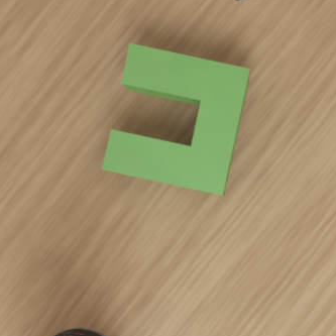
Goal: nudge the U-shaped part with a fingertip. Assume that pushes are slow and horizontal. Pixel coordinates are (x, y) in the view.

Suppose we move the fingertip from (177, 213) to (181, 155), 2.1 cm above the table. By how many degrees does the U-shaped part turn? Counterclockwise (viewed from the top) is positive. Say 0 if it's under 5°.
0
